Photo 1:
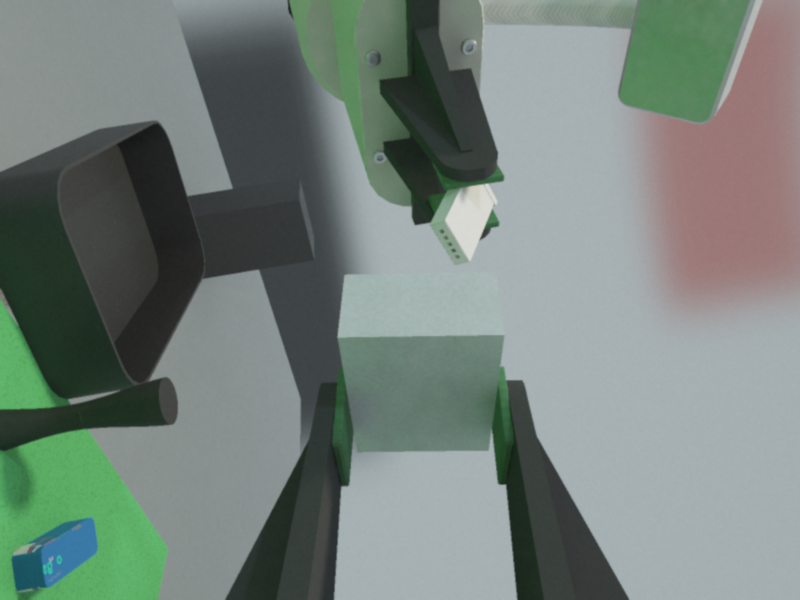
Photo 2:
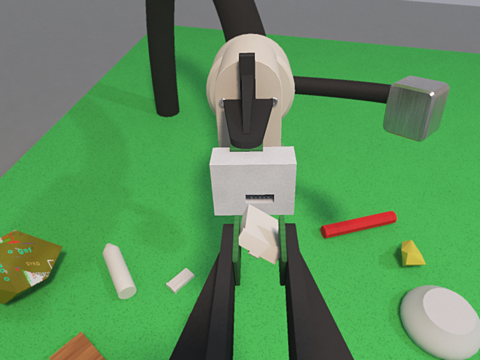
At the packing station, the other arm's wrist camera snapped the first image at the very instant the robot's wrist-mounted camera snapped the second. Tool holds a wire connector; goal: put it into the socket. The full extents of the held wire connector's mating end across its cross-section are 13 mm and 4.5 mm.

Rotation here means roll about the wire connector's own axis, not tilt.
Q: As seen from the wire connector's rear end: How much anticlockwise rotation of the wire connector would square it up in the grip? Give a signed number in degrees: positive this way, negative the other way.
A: 31
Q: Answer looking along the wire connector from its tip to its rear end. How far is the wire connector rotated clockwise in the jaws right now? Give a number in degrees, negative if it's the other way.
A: -31
